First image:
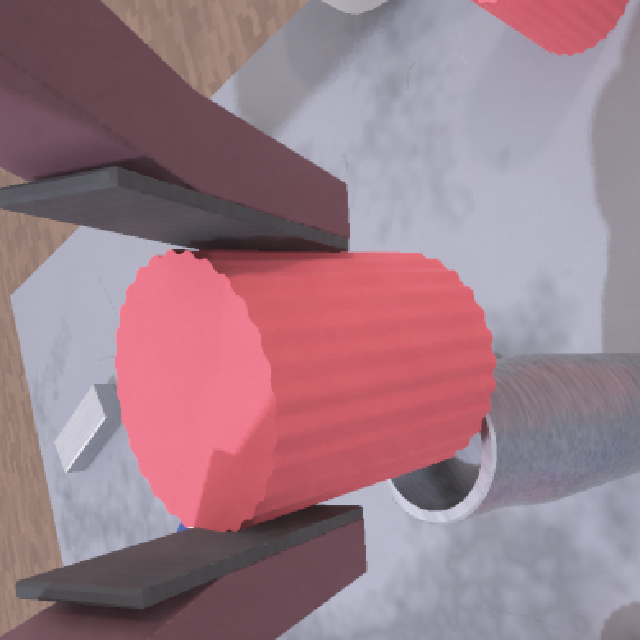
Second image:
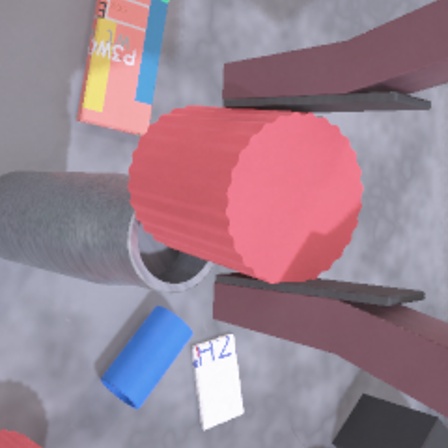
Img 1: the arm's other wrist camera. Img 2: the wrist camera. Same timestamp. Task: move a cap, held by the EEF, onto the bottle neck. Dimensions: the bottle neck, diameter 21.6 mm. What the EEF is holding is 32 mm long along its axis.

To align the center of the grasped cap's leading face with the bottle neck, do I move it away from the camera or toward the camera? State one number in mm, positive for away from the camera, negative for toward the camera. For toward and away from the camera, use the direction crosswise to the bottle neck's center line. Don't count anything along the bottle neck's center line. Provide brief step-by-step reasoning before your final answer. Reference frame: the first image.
The first image: leading end at [410, 360], bottle neck at [428, 446]
The second image: leading end at [191, 177], bottle neck at [177, 237]
Let g be the gap along the axis, d the offset away from the first image's camera, and s the offset downward in the first image
s ≈ -11.6 mm
In the first image it looks 0.6 mm out along the axis: 0.65 g + 0.76 d + 0.07 s = 0.6
In the second image it looks 1.2 mm out along the axis: 0.56 g - 0.82 d + 0.14 s = 1.2
Solving: g = 3.4 mm, d = -1.1 mm
Answer: +1.1

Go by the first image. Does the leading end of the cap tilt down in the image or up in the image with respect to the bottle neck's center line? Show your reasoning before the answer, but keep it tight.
Leading end at [410, 360]
30 mm back along its center line: [201, 393]
If it were straight, that would be at [203, 363]
The difference has a component of 29.1 px down in the image
At about 10.32 px/mm, that's 29.1 / 10.32 = 2.8 mm
Its back end leans asin(2.8 / 30) = 5° that way, so its leading end points up in the image
Answer: up

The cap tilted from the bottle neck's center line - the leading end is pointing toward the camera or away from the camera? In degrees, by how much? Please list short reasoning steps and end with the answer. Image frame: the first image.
Leading end at [410, 360]
30 mm back along its center line: [201, 393]
If it were straight, that would be at [203, 363]
The difference has a component of 6.8 px away from the camera
At about 6.04 px/mm, that's 6.8 / 6.04 = 1.1 mm
Its back end leans asin(1.1 / 30) = 2° that way, so its leading end points toward the camera
Answer: 2° toward
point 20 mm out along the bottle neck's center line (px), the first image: [314, 465]
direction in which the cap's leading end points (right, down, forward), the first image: [0.61, -0.15, 0.78]
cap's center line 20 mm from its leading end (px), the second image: [254, 190]
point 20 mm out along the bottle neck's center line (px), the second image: [241, 246]
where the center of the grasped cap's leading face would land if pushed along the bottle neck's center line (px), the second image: [181, 177]
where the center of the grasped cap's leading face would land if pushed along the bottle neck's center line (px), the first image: [427, 359]
